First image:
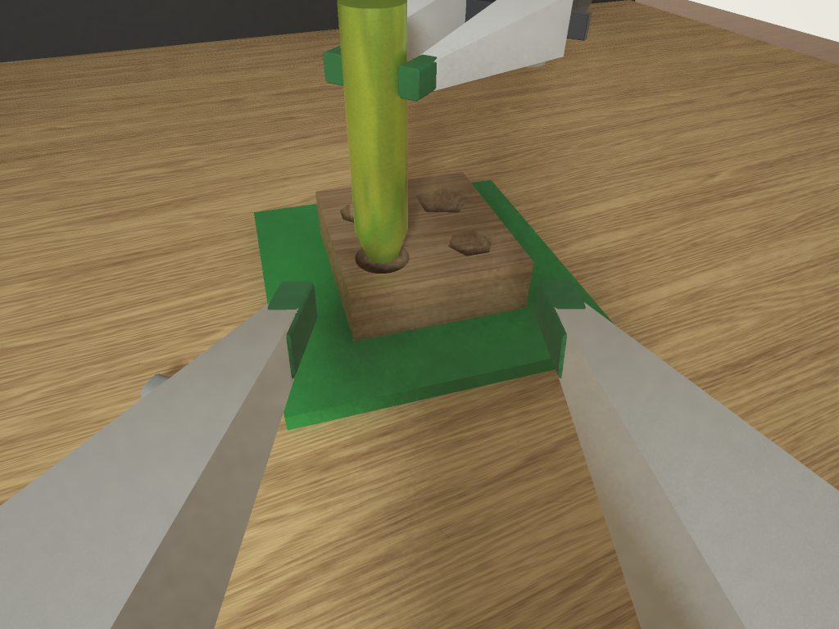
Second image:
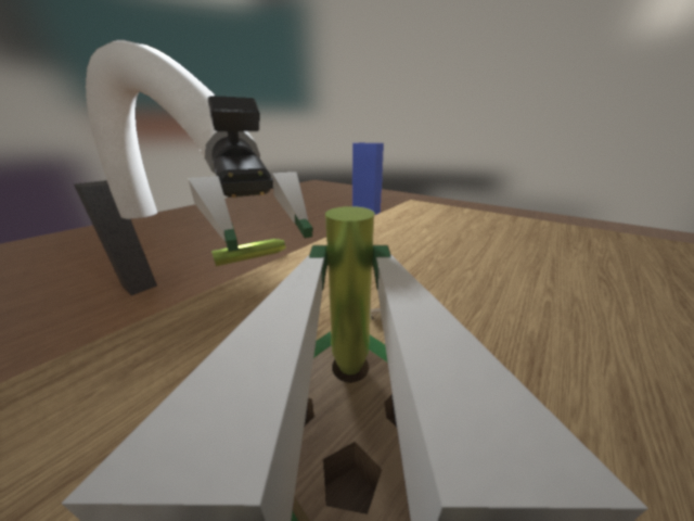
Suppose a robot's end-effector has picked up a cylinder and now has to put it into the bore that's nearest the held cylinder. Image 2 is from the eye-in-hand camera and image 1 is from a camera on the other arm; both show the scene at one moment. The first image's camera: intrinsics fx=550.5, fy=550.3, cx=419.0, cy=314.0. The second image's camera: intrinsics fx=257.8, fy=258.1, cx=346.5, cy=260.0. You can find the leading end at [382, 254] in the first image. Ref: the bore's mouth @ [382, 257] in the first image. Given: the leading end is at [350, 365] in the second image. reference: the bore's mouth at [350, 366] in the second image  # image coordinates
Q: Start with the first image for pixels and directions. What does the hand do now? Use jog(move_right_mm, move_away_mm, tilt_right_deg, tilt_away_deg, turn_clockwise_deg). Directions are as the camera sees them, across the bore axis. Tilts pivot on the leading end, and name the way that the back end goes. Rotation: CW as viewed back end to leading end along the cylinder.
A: jog(-0.2, -0.3, 0, 0, 0)
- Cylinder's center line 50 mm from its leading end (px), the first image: [378, 159]
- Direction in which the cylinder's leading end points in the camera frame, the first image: [-0.01, 0.76, 0.65]
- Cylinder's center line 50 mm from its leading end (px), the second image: [350, 308]
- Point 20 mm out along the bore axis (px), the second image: [350, 345]
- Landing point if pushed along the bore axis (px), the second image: [350, 366]
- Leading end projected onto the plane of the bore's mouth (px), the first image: [382, 257]
